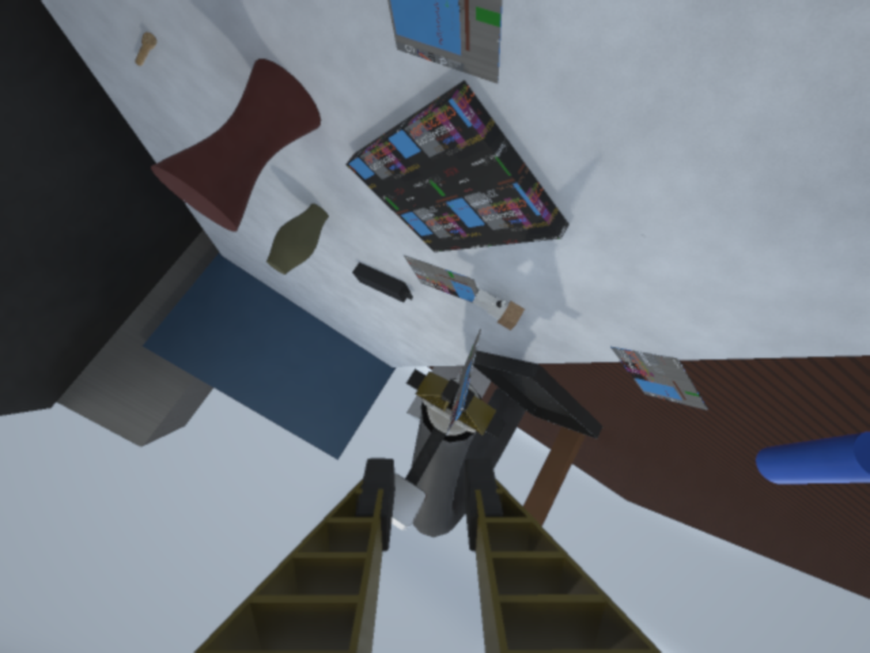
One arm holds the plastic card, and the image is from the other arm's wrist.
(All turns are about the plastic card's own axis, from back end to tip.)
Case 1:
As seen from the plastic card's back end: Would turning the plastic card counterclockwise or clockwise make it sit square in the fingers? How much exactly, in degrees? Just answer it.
16° counterclockwise
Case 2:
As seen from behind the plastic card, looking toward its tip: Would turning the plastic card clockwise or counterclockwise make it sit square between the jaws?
counterclockwise
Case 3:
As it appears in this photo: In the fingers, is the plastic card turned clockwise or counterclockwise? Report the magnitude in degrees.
16° counterclockwise
